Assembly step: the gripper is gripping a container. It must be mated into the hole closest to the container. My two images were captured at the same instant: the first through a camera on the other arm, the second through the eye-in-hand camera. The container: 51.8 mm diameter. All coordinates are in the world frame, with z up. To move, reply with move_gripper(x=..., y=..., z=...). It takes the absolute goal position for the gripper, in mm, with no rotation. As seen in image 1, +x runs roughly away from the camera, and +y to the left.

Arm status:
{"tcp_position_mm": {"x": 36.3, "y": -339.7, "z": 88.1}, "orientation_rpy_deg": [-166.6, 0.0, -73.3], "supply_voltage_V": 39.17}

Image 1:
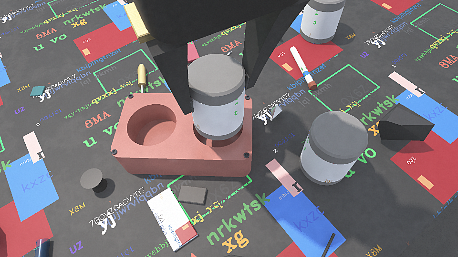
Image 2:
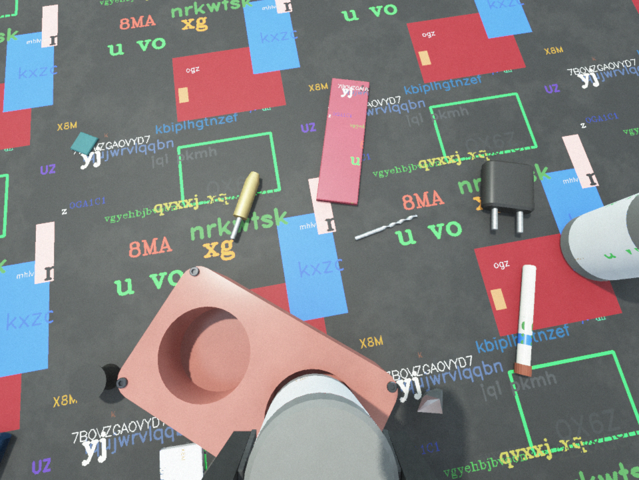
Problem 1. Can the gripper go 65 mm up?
move_gripper(x=36.3, y=-339.7, z=153.1)
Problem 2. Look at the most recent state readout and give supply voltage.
39.17 V
